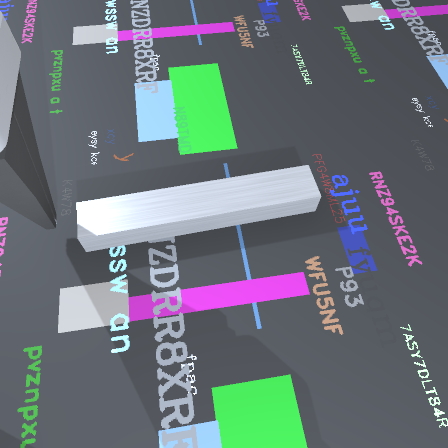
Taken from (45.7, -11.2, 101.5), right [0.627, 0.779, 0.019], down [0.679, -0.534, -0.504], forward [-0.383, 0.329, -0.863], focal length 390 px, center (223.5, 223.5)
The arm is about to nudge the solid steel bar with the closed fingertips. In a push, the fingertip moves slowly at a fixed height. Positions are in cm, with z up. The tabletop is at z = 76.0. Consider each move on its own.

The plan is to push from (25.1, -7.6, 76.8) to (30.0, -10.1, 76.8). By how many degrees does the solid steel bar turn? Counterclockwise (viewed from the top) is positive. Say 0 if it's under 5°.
17

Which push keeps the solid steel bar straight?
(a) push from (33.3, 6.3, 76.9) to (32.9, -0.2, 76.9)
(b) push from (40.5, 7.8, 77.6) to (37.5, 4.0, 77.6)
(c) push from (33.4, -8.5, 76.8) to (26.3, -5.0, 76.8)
(b)

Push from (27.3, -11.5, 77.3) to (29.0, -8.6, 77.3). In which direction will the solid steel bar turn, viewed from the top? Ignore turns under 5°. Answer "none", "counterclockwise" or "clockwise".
none

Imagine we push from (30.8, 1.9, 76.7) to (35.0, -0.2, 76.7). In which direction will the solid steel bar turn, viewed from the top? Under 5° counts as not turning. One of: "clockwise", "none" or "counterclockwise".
clockwise

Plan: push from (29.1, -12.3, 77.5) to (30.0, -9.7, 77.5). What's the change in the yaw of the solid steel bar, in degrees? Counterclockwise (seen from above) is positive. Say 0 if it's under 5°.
0

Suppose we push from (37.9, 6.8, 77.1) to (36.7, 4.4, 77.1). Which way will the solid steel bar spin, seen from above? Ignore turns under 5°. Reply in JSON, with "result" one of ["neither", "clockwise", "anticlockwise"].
{"result": "neither"}
